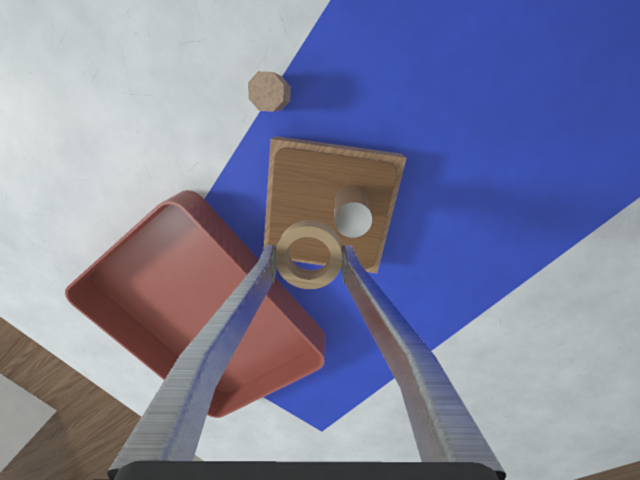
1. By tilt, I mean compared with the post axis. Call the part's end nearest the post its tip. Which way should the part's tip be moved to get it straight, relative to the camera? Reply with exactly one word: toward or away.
toward
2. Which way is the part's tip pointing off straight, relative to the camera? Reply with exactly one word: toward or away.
away
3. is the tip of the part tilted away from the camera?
yes
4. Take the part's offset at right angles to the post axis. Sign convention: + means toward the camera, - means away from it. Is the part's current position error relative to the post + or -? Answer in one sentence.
The error is -.
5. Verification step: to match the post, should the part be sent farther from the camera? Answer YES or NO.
NO
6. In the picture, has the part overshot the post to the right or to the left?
It has overshot to the left.
